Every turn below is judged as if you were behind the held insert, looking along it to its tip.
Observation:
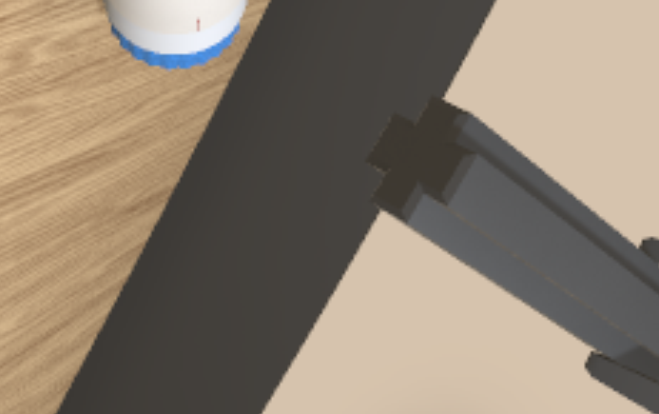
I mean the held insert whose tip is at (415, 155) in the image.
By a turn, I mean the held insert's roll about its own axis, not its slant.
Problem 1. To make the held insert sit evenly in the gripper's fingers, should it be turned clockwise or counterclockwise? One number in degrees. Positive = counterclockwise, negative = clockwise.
-3
